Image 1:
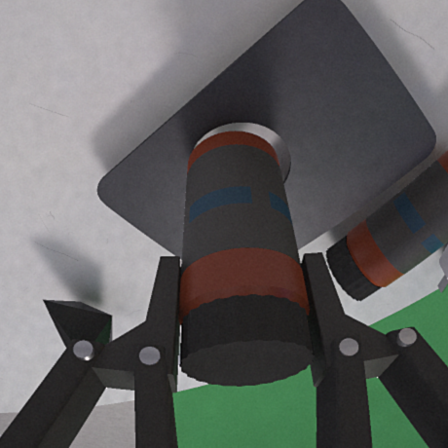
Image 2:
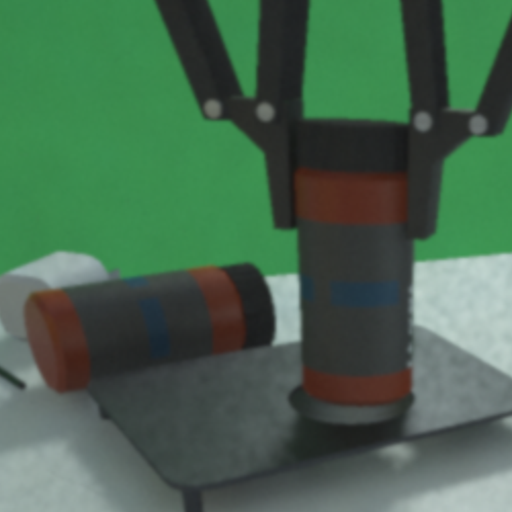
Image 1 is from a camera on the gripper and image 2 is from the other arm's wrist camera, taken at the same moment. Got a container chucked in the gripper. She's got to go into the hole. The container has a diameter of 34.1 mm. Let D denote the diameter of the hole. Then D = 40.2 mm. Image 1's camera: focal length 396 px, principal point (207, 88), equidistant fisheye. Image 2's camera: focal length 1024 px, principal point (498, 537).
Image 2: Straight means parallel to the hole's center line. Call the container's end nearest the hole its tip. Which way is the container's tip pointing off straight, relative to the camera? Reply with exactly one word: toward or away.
toward
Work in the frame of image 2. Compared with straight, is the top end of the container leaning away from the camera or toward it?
Away
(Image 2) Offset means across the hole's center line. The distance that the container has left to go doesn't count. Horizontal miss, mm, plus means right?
1.9 mm
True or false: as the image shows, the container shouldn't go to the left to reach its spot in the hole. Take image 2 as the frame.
False
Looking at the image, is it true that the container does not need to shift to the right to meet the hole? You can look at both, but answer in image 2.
Yes
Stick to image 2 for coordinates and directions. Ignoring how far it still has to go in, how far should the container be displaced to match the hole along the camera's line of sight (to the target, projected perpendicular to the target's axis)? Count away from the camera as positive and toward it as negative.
+4.7 mm
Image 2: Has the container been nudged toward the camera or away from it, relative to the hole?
Toward it
